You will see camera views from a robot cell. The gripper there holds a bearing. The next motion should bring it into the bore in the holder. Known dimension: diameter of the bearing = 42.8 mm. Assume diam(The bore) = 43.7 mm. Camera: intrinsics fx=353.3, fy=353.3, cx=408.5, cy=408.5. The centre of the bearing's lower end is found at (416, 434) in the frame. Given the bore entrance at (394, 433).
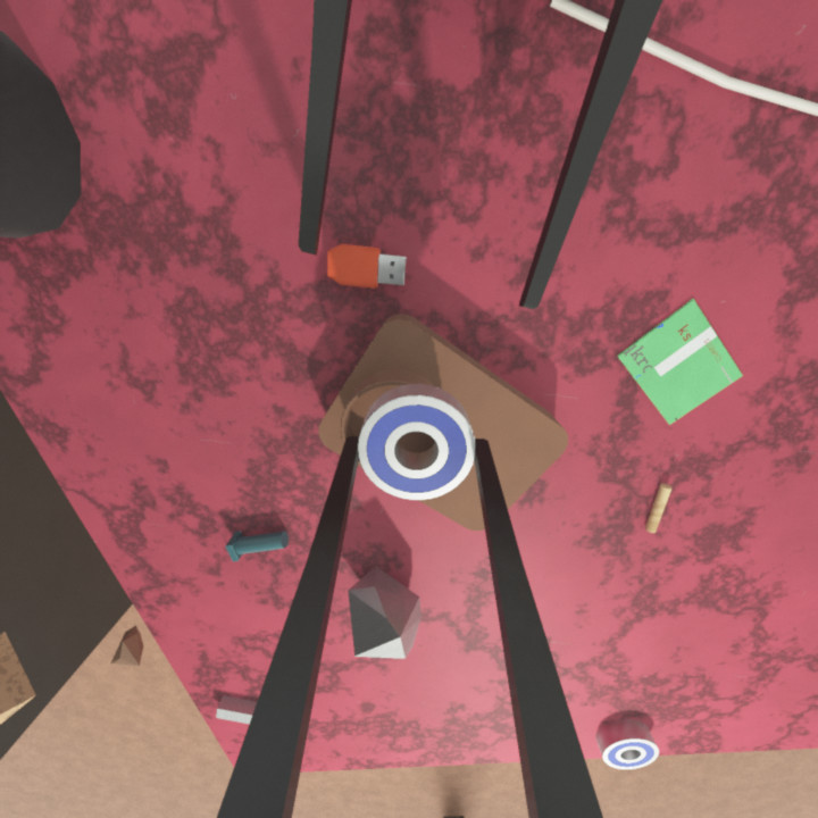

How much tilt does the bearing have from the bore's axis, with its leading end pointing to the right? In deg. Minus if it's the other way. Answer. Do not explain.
0

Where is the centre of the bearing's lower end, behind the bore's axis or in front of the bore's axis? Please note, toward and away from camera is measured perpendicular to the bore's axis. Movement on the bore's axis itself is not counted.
In front

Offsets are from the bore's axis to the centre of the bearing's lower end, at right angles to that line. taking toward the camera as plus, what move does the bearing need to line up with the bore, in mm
-5.8 mm

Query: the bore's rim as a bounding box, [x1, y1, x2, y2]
[344, 385, 444, 475]

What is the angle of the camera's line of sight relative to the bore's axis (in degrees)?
26°

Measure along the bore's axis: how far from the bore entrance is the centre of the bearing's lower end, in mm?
11.7 mm

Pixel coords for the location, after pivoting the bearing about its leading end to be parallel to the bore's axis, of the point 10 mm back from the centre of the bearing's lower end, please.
(416, 446)

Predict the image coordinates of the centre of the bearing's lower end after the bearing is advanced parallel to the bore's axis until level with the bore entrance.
(417, 422)
